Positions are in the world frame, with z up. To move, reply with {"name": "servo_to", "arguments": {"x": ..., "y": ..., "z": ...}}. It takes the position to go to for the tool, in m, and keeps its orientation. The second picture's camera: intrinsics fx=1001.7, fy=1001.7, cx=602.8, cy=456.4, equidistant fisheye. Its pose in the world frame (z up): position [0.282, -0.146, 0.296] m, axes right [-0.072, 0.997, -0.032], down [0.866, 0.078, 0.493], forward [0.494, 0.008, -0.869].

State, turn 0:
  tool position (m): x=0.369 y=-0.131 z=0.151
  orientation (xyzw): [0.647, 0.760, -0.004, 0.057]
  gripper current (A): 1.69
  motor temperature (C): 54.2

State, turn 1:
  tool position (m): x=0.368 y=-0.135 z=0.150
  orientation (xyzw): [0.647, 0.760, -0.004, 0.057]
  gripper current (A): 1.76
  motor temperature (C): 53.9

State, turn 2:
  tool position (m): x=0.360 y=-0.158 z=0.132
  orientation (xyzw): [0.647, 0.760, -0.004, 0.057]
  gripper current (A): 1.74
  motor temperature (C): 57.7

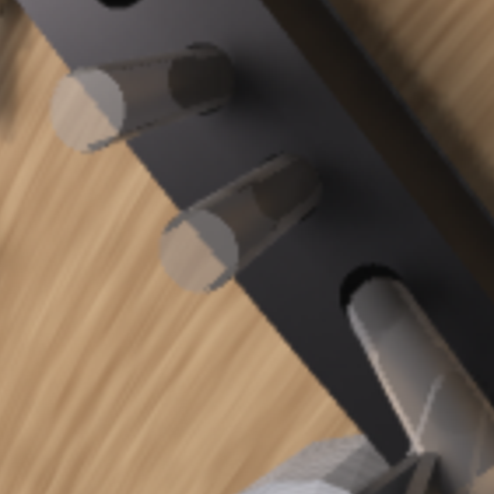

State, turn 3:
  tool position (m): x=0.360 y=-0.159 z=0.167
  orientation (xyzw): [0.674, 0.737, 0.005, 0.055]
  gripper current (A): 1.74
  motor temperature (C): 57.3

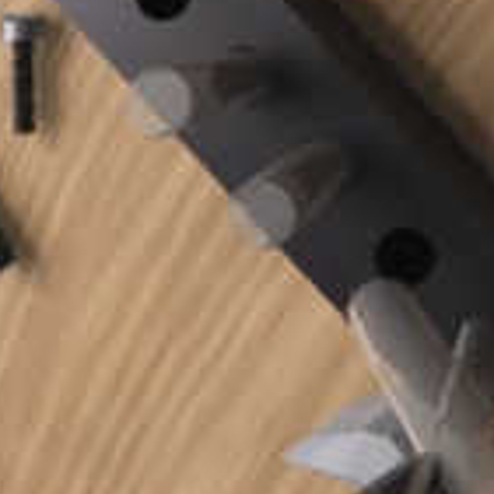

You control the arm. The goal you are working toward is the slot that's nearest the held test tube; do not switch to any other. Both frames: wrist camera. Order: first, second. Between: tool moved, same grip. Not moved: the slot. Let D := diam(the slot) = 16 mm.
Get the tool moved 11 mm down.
{"name": "servo_to", "arguments": {"x": 0.360, "y": -0.159, "z": 0.156}}

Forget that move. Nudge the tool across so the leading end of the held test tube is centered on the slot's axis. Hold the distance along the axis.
{"name": "servo_to", "arguments": {"x": 0.359, "y": -0.159, "z": 0.167}}

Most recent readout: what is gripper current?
1.74 A
